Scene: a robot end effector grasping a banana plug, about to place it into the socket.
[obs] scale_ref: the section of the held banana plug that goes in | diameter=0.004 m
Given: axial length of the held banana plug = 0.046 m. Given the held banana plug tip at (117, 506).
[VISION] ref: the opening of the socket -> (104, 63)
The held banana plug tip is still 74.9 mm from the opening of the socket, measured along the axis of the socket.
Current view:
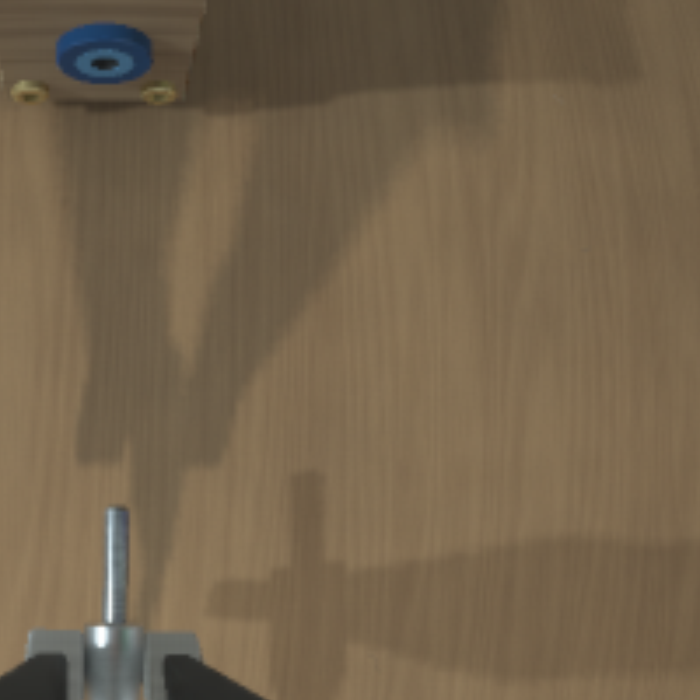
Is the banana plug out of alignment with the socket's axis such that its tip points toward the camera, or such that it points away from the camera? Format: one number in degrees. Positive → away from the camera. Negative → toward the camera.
2
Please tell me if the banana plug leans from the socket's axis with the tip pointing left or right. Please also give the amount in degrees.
1° right
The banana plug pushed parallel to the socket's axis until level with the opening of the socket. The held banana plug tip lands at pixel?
(114, 59)
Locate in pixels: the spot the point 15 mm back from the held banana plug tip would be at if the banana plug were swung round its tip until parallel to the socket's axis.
(116, 604)
